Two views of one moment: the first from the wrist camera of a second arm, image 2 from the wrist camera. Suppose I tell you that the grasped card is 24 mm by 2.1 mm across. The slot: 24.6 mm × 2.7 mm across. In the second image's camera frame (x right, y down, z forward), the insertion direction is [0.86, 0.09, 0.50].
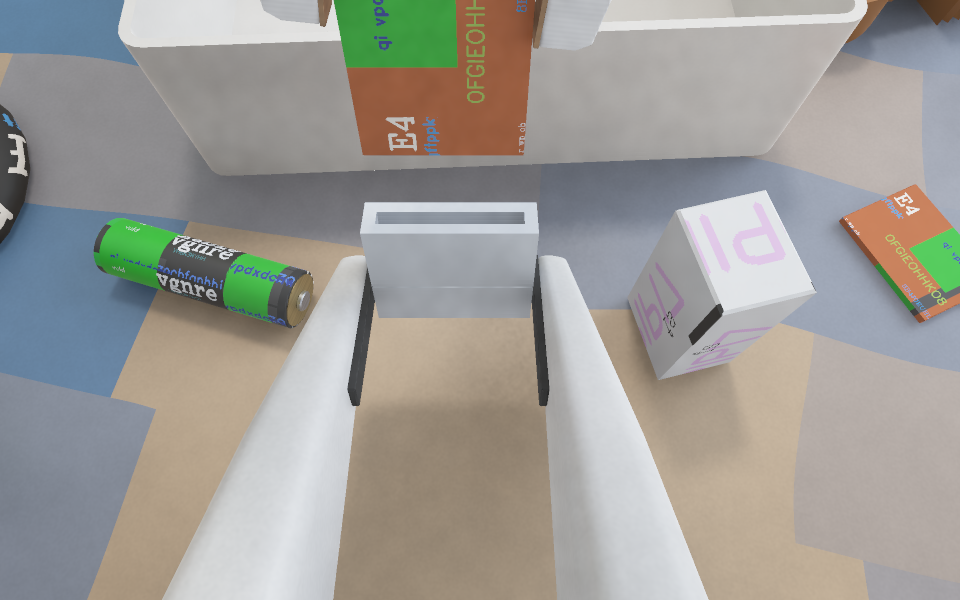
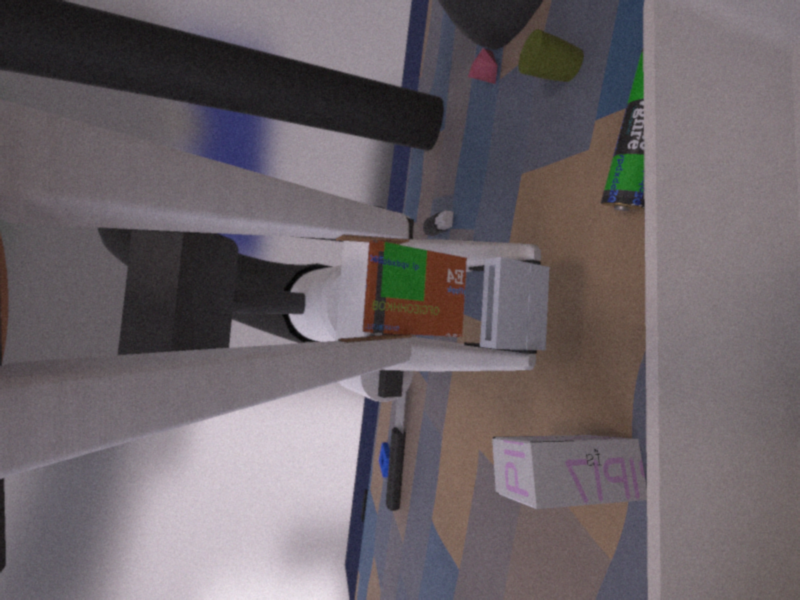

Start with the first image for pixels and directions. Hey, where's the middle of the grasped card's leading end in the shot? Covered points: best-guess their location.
(443, 151)

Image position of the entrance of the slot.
(450, 217)

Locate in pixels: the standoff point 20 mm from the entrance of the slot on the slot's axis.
(444, 116)

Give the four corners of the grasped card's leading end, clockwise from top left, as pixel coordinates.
(364, 147), (523, 147), (523, 156), (362, 156)

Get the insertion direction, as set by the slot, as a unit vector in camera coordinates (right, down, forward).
[0.00, 0.60, 0.80]

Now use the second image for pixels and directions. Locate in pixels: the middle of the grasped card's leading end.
(462, 297)

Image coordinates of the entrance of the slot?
(490, 302)

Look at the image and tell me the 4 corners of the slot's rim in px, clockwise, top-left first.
(489, 265), (495, 264), (491, 341), (485, 340)

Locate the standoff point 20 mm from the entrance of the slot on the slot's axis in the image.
(440, 296)

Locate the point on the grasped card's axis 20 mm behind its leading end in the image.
(406, 290)

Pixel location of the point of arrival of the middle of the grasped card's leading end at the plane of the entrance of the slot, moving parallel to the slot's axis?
(493, 300)

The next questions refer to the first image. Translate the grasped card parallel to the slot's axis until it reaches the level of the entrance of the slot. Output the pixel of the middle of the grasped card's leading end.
(447, 212)

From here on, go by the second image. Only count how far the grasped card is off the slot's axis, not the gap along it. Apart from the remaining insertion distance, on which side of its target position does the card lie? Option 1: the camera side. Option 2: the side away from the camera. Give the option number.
1

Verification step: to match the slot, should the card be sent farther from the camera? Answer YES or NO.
YES

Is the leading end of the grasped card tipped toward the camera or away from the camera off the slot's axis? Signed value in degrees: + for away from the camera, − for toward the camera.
0

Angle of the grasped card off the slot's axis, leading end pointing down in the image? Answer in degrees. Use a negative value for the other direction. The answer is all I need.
0

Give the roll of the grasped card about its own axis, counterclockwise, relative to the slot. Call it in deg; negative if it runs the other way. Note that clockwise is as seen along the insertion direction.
0
